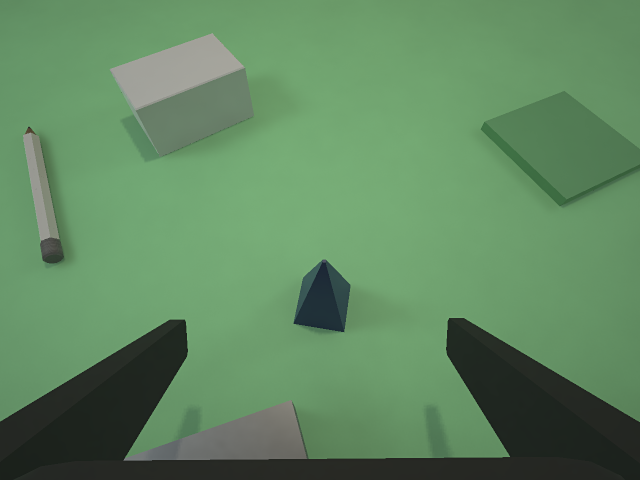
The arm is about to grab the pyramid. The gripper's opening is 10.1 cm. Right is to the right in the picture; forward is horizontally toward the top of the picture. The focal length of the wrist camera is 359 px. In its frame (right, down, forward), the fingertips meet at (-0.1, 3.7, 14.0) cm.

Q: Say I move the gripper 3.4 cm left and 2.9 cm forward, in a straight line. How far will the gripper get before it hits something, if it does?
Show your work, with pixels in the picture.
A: Path of the gripper's tip: (317, 336) to (238, 269)
Height above the table: 5.9 cm to 5.9 cm
Nothing is in the way.
Answer: All the way

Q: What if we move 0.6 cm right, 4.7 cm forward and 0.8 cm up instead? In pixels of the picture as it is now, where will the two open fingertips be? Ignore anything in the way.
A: (215, 224) and (446, 223)

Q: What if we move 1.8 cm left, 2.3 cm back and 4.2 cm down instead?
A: (165, 412) and (387, 410)

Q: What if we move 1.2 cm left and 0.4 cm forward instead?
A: (159, 325) and (415, 324)

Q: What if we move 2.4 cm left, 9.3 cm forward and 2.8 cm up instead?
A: (152, 115) and (375, 115)

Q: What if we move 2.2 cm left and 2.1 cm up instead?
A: (102, 319) and (402, 317)

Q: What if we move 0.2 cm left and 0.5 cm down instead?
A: (184, 340) and (437, 338)

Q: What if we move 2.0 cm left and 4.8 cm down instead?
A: (177, 363) and (378, 362)
